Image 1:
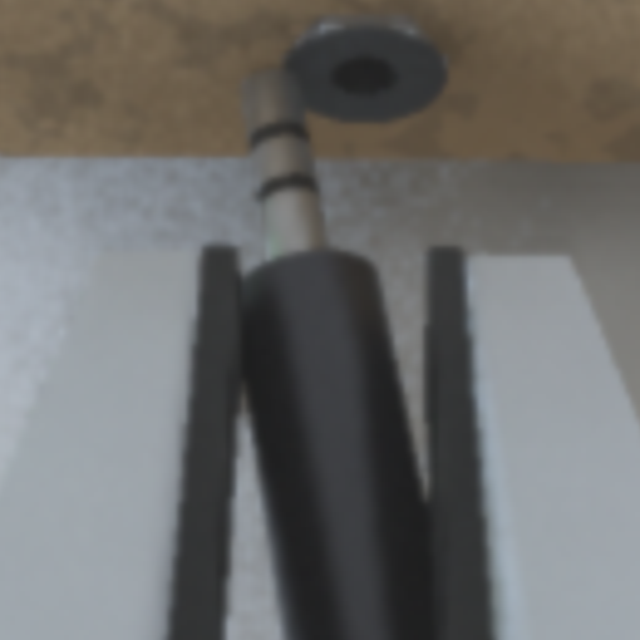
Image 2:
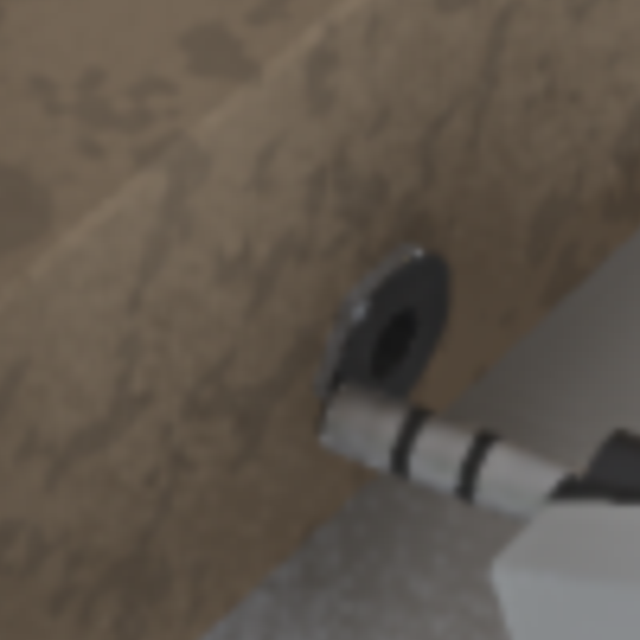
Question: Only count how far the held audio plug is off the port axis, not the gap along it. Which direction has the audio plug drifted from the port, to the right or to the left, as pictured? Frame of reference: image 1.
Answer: It has drifted to the left.
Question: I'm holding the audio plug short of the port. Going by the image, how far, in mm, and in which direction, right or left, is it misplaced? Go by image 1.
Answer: 5.6 mm, left
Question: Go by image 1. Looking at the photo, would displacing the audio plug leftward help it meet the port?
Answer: No
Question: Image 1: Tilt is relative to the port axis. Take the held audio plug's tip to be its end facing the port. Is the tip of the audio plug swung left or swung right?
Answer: It's swung left.
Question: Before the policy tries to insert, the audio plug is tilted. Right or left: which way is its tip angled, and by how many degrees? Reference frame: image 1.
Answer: Left, 10 degrees
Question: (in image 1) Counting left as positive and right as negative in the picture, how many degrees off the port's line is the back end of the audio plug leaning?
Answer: -10°
